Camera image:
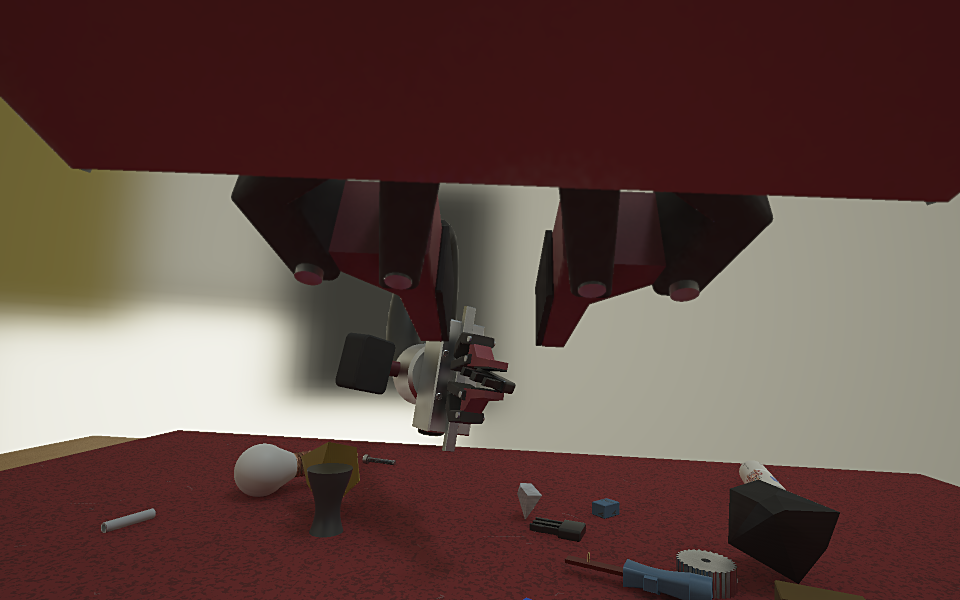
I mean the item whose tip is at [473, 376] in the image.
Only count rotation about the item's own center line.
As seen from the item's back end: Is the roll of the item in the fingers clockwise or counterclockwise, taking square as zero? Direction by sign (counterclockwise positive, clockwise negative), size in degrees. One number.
17
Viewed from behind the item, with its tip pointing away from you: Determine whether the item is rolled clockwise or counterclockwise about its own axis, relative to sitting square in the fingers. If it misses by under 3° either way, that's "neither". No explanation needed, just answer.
counterclockwise
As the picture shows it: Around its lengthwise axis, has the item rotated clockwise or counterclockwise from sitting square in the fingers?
clockwise
